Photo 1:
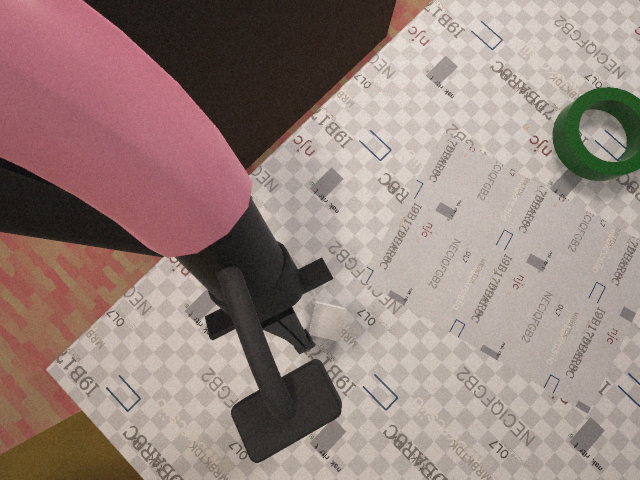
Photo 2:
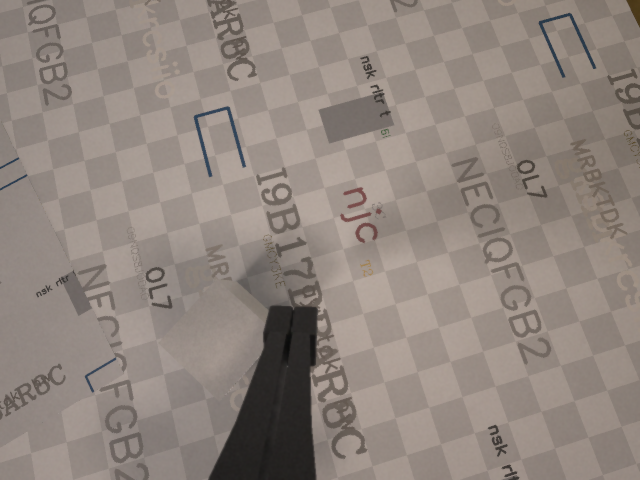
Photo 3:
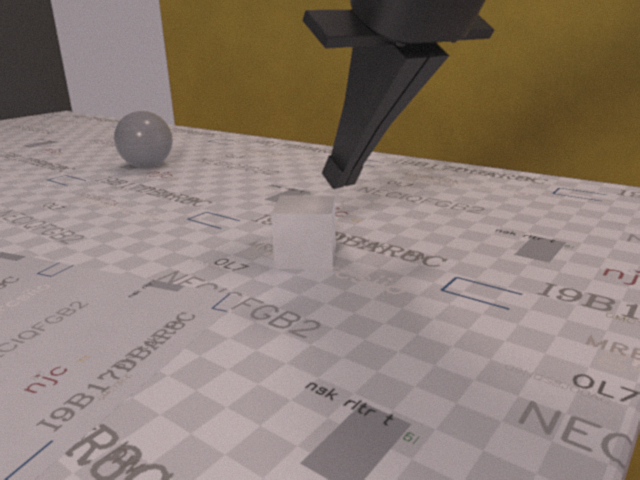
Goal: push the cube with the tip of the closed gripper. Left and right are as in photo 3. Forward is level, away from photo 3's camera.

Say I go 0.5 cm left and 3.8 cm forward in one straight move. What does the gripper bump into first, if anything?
Nothing
